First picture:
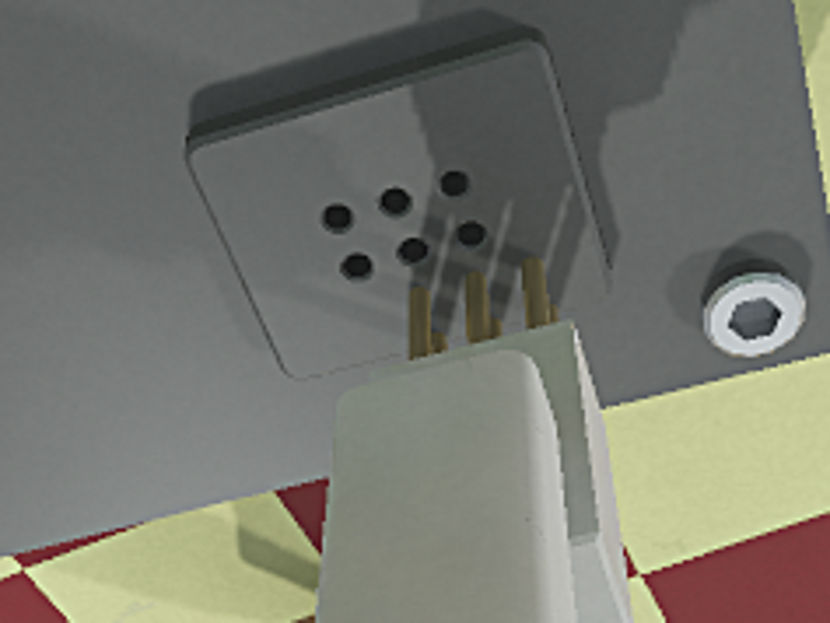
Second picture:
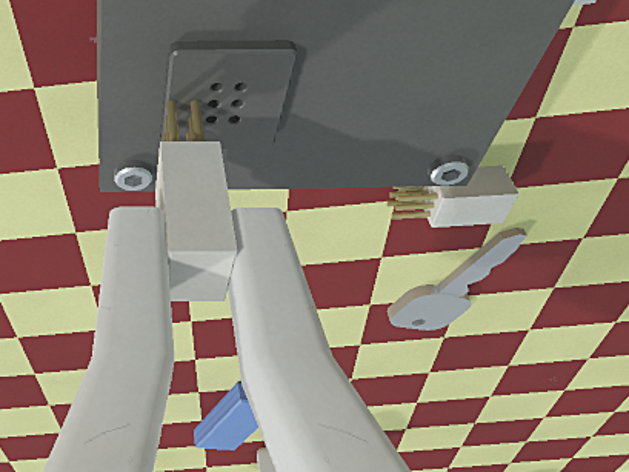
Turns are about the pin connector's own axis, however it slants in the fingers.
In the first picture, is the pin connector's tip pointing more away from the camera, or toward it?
away
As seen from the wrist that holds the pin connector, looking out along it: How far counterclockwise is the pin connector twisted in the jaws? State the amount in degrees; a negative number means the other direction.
0
